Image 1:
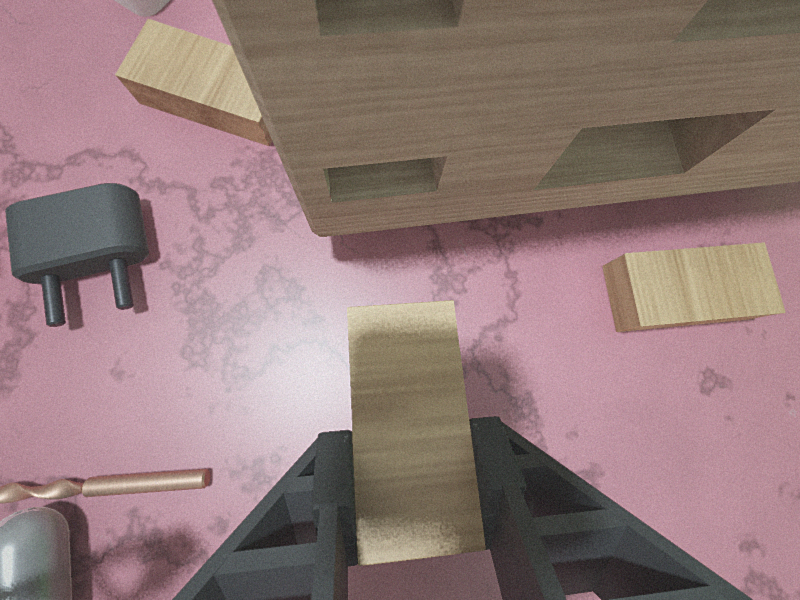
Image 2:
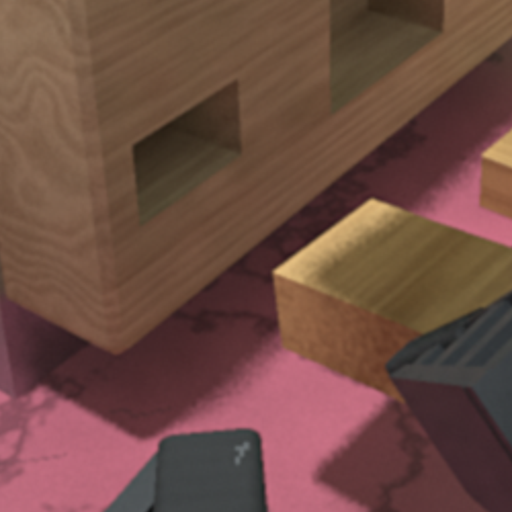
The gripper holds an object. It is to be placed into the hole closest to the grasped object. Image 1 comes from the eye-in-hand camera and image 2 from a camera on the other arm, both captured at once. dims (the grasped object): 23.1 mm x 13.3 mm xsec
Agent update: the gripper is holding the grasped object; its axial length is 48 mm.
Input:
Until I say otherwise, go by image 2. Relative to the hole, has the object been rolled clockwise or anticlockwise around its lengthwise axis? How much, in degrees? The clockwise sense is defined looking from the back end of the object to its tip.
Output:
1 degree clockwise

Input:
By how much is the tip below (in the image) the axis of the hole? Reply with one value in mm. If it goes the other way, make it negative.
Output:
9.1

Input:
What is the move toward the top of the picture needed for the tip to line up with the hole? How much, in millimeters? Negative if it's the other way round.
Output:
9.1

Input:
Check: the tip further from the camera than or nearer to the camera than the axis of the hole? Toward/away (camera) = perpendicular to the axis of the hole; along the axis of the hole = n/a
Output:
further

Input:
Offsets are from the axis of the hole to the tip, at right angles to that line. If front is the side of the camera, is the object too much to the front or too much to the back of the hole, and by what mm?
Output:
Too much to the back, 7.9 mm.

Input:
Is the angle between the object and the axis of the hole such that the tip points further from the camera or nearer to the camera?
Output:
further

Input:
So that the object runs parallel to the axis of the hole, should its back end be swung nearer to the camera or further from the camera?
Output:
further
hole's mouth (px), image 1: [385, 181]
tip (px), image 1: [399, 311]
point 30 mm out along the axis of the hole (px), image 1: [406, 317]
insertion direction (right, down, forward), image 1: [-0.15, -0.97, 0.20]
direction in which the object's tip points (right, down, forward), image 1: [-0.09, -0.95, 0.30]
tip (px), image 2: [327, 270]
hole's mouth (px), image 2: [190, 150]
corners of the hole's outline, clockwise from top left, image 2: [131, 145], [237, 78], [241, 154], [139, 227]
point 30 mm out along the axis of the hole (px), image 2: [346, 212]
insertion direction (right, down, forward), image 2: [-0.84, -0.26, 0.47]
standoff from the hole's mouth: 26.6 mm
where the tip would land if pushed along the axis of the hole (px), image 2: [193, 213]
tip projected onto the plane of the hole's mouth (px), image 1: [383, 205]

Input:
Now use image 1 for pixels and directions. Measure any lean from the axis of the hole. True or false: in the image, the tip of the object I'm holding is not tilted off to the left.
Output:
True
